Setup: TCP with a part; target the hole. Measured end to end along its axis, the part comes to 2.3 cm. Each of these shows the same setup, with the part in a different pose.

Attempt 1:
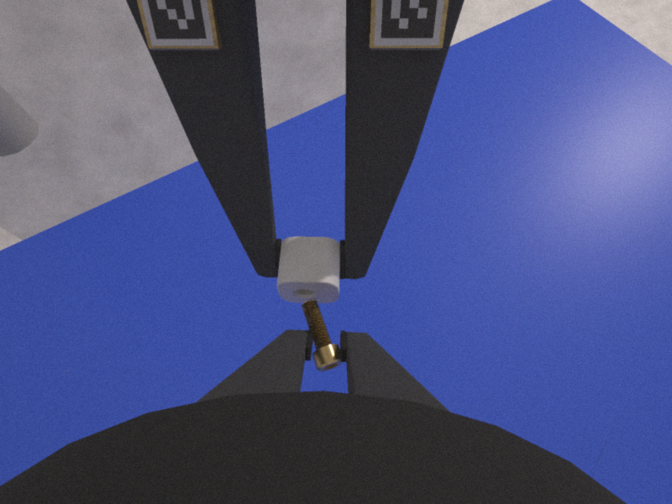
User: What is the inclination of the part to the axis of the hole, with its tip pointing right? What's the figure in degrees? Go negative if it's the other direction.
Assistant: -21
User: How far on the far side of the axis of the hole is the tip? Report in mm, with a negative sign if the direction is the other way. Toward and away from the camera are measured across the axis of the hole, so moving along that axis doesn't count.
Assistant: 1.6

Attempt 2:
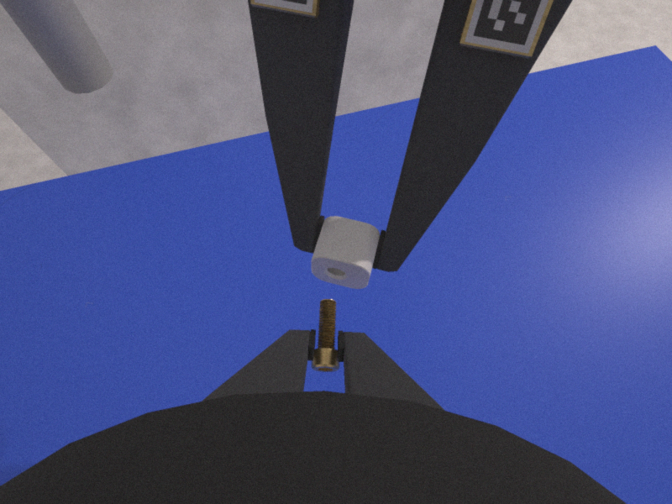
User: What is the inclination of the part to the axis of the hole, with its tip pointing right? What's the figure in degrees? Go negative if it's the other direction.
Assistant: -13
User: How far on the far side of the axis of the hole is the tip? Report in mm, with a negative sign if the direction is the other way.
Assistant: 3.0

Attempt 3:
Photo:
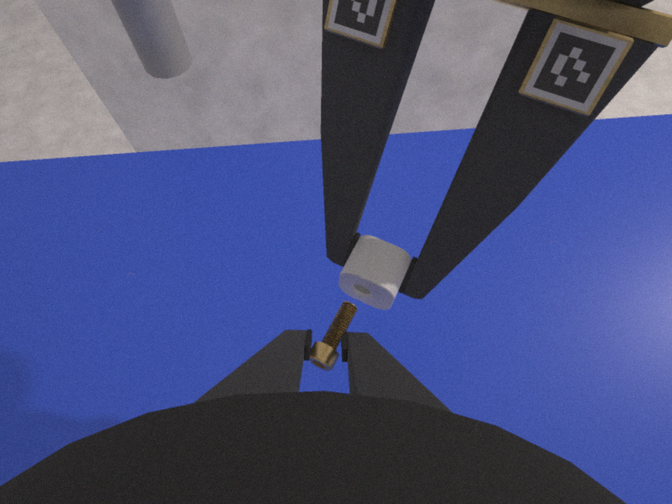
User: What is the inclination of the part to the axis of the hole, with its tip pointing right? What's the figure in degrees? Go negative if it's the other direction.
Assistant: 2
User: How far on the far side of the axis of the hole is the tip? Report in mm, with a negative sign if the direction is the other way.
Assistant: -1.9

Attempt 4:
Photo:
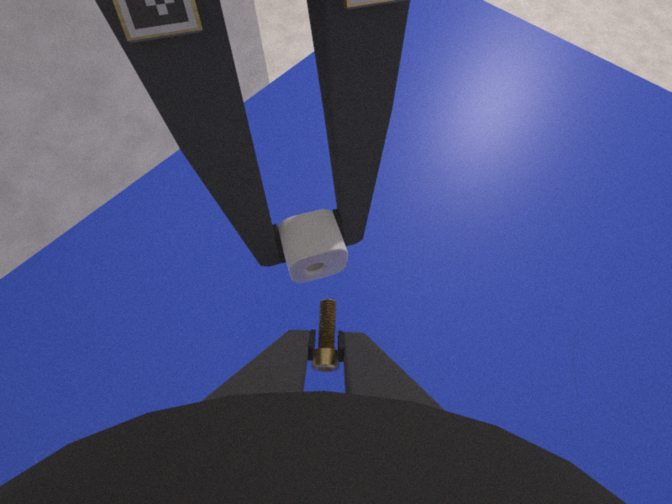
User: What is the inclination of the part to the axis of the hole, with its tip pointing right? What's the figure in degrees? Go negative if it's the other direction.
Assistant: 19
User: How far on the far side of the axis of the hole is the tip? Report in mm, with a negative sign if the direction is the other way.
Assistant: 4.1

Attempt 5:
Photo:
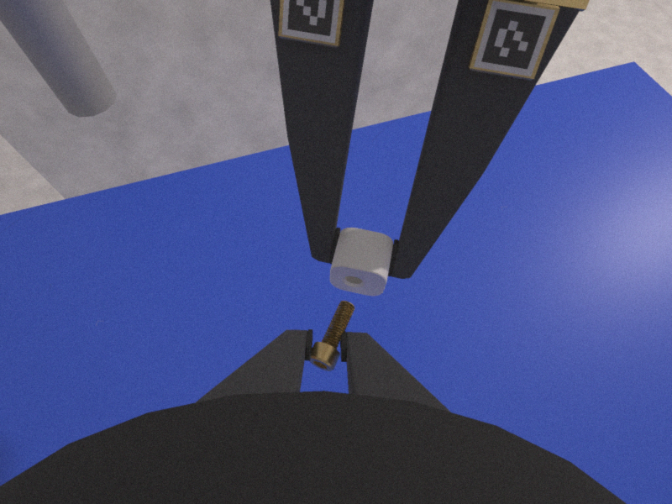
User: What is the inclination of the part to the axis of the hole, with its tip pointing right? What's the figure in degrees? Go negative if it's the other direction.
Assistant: 11
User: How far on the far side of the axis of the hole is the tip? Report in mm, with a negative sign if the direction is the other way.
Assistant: -4.1

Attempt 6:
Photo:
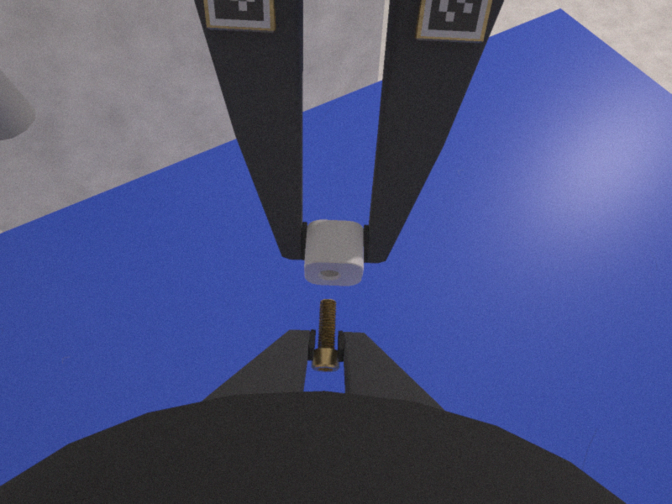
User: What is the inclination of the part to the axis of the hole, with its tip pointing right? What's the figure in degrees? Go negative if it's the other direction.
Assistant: 0
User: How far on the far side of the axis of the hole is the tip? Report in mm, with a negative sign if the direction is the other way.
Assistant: 0.0

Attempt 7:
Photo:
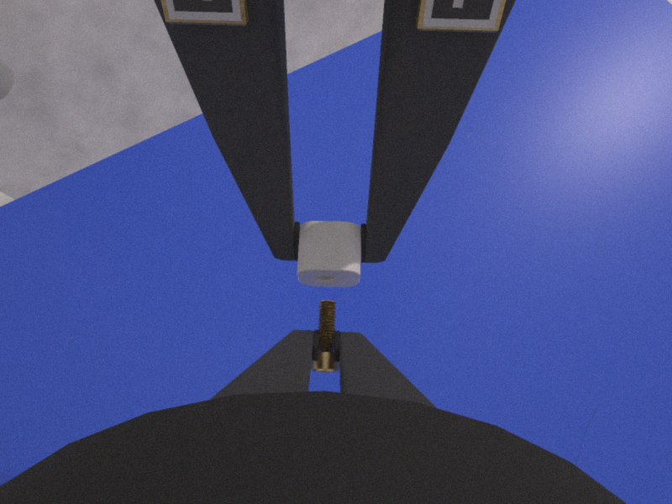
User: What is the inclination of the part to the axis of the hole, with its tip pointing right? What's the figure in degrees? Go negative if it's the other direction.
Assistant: 0
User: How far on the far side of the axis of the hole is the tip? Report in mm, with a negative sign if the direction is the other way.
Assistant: 4.5
